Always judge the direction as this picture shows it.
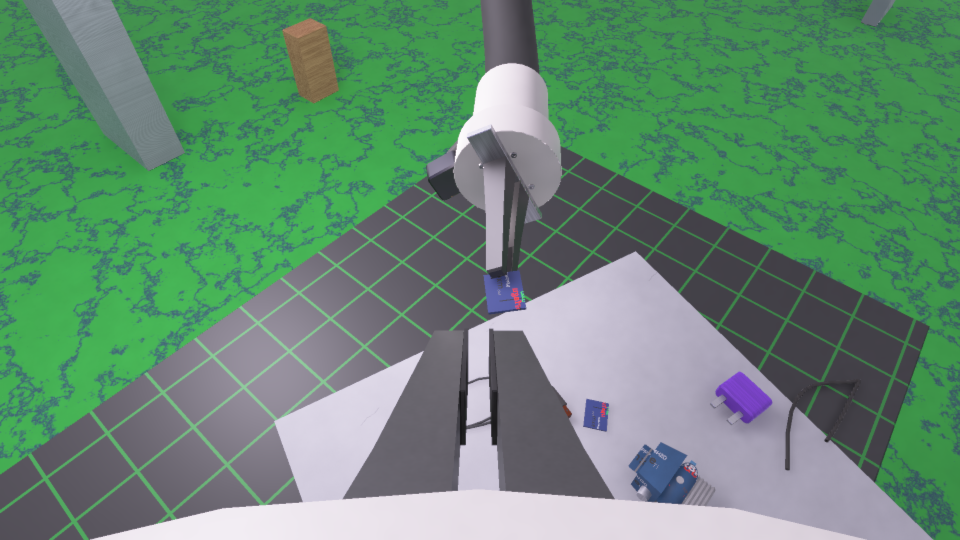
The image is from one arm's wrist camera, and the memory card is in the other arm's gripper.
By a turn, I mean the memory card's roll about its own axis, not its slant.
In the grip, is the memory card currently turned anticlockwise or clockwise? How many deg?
Clockwise, 20.8°
